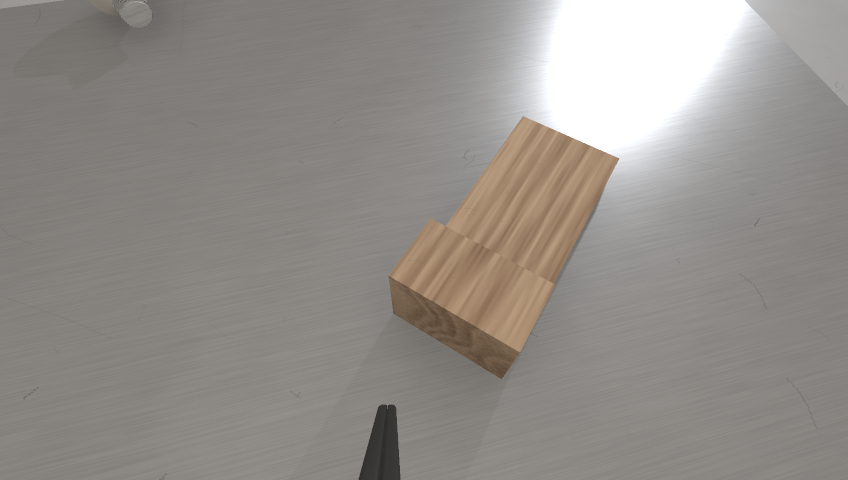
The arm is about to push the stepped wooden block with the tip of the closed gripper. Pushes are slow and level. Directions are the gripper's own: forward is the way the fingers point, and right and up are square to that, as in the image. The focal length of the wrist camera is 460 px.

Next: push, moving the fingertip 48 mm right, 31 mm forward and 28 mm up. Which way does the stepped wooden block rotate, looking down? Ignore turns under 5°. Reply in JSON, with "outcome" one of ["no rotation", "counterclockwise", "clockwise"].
{"outcome": "counterclockwise"}

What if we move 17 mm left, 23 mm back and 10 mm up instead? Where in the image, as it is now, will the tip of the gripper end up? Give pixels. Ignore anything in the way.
(317, 438)

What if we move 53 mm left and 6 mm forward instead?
(233, 401)

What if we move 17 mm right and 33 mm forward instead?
(437, 356)

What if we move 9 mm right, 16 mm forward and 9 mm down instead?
(416, 403)

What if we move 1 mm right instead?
(390, 412)
